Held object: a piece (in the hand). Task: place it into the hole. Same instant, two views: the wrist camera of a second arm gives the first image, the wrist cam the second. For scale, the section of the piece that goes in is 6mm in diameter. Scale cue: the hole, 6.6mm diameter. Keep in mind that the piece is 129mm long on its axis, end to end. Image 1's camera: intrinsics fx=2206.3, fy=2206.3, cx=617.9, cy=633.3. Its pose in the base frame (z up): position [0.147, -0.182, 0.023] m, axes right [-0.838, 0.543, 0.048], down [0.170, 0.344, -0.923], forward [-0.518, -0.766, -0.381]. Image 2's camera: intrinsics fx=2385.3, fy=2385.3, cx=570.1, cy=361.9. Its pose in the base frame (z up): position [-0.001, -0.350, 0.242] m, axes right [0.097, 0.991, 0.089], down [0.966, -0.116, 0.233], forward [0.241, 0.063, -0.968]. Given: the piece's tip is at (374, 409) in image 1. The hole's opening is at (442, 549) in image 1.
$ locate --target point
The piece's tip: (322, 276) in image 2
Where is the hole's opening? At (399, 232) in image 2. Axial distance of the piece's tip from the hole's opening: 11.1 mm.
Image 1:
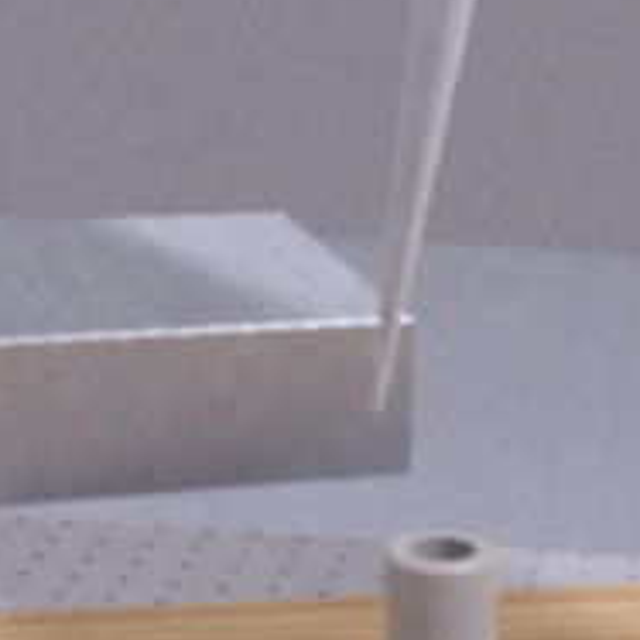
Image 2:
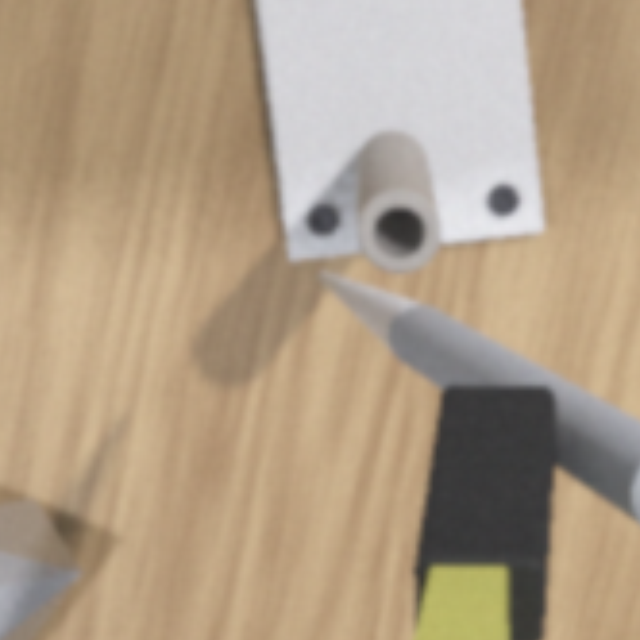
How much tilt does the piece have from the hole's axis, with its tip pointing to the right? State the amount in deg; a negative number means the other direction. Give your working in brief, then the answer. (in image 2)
Tip at (322, 276)
50 mm back along its center line: (417, 334)
If it were straight, that would be at (316, 377)
The difference has a component of 101.1 px to the right
At about 10.18 px/mm, that's 101.1 / 10.18 = 9.9 mm
Its tail end leans asin(9.9 / 50) = 11° that way, so its tip points to the left
Answer: -11
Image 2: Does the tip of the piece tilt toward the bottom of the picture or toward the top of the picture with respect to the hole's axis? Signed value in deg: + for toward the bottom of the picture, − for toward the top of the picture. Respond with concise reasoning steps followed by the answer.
Tip at (322, 276)
50 mm back along its center line: (417, 334)
If it were straight, that would be at (316, 377)
The difference has a component of 38.2 px toward the top of the picture
At about 9.87 px/mm, that's 38.2 / 9.87 = 3.9 mm
Its tail end leans asin(3.9 / 50) = 4° that way, so its tip points toward the bottom of the picture
Answer: 4
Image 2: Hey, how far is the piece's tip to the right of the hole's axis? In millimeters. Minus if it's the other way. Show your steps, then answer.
Tip at (322, 276), hole at (399, 232)
Gap along the axis ≈ 11.1 mm
Pushed straight in, it lands at (323, 258)
Its miss has a component of 76.2 px to the left
Scale that way ≈ 8.15 px/mm
Offset = 76.2 / 8.15 = 9.3 mm
Answer: -9.3
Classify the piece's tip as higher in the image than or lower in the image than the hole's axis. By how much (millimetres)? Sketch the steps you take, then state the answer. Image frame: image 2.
Tip at (322, 276), hole at (399, 232)
Gap along the axis ≈ 11.1 mm
Pushed straight in, it lands at (323, 258)
Its miss has a component of 25.4 px toward the bottom of the picture
Scale that way ≈ 7.99 px/mm
Offset = 25.4 / 7.99 = 3.2 mm
Answer: Lower, 3.2 mm
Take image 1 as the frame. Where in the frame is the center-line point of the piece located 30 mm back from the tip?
(426, 103)
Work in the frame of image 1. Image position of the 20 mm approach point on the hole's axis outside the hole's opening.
(446, 340)
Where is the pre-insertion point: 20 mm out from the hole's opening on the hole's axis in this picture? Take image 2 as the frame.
(402, 263)
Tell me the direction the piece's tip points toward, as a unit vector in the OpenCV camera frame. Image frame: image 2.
[-0.28, -0.15, 0.95]
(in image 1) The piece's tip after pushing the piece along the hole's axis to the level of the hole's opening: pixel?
(373, 521)
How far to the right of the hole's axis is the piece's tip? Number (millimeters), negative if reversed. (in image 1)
-6.5
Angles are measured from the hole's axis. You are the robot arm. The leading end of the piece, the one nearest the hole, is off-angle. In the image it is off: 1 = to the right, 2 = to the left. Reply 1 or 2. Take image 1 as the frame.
2
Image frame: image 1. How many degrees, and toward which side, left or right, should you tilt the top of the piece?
8 degrees, left
